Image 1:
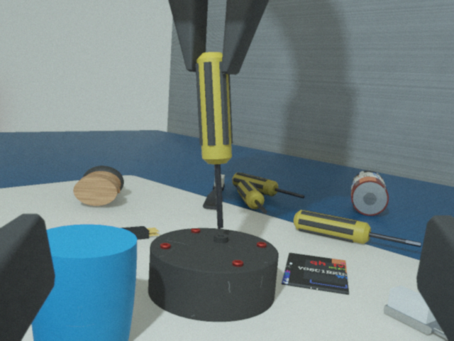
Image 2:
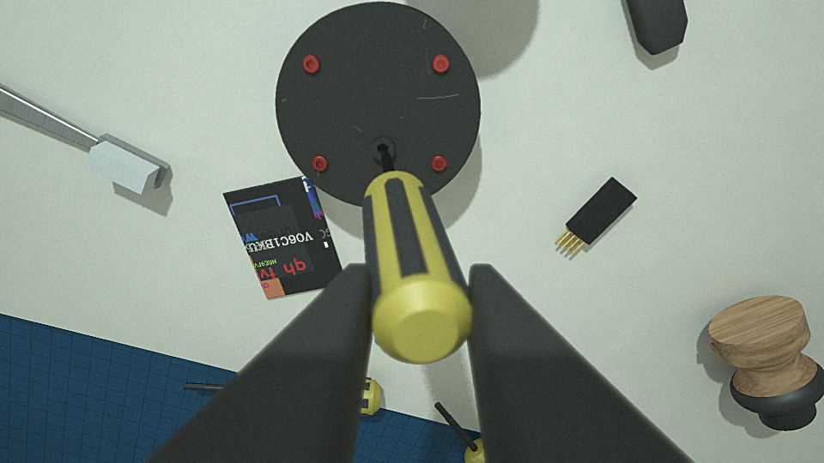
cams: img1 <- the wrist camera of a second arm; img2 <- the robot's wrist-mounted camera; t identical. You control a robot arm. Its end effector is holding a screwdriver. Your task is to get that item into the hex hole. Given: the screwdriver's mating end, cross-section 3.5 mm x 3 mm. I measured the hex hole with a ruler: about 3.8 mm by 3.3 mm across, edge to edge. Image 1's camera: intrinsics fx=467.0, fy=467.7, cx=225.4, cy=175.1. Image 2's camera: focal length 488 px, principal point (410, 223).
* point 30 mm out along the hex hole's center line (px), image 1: (225, 181)
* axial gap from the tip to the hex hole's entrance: 3.8 mm
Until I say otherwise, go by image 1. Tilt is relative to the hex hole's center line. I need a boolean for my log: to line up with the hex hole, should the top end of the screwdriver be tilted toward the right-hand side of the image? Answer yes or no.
yes
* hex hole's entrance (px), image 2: (382, 149)
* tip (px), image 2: (385, 156)
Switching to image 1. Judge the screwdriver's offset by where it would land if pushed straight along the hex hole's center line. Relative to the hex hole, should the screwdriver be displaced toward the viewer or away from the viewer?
Toward the viewer
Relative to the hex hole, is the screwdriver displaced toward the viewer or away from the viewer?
Away from the viewer
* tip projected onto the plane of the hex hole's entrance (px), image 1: (220, 234)
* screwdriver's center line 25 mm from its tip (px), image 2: (391, 182)
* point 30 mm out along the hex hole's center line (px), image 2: (375, 181)
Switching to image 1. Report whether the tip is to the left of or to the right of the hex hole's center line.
left
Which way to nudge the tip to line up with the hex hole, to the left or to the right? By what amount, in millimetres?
right, 0.7 mm
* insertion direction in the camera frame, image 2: [0.02, -0.42, 0.91]
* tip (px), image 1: (220, 228)
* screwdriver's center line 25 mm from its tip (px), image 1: (218, 182)
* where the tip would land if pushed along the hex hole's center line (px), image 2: (386, 152)
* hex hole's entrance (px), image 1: (221, 235)
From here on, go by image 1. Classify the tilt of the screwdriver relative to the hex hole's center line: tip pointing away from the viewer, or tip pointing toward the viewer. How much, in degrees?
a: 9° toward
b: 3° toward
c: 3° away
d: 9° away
b
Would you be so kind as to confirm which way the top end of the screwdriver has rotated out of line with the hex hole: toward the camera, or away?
Away
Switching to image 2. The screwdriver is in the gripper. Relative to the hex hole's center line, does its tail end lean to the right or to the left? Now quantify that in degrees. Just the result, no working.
right, 7°
